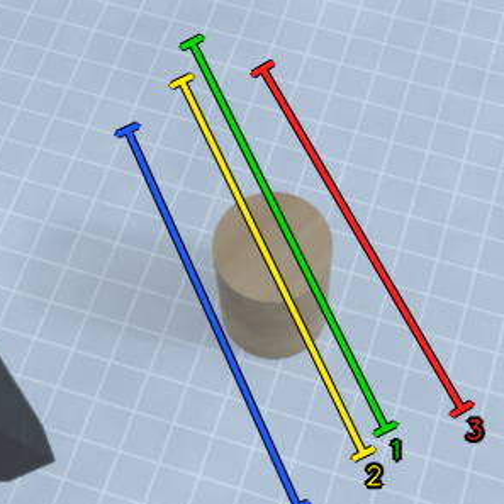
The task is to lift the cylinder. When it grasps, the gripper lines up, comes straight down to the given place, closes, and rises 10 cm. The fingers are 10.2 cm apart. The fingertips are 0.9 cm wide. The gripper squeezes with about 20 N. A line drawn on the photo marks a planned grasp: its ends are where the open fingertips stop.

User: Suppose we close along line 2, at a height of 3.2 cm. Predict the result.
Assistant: It's held firmly, and lifts cleanly.
